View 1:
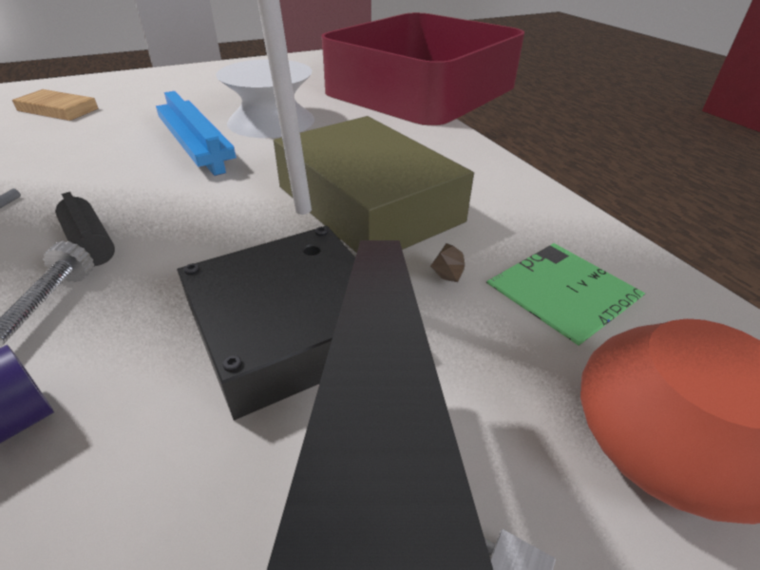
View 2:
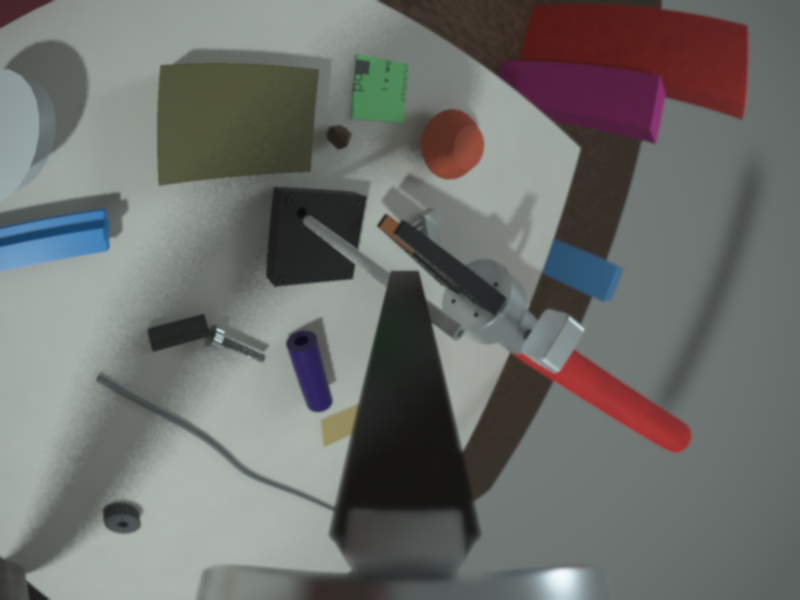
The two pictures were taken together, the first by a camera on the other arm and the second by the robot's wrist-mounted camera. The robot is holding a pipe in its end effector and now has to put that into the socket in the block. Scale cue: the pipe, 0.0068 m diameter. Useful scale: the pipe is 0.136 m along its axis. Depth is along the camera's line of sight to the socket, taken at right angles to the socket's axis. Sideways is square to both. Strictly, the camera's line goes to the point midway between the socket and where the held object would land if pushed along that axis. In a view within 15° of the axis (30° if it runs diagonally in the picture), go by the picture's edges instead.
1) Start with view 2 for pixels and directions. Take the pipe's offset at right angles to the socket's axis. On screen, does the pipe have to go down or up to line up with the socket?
Up
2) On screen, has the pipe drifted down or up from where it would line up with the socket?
Down
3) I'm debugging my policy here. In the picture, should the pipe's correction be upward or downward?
Upward
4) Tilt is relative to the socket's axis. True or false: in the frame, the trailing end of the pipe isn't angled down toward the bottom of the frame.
False
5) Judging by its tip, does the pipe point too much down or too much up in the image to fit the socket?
up
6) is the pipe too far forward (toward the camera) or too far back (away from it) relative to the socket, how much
too far forward, 2.7 mm
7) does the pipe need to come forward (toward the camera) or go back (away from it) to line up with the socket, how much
back, 2.7 mm
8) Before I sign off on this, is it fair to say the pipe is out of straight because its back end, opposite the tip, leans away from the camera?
Yes
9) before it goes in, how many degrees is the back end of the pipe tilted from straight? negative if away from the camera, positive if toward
-2°
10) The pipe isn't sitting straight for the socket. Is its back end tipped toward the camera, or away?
Away
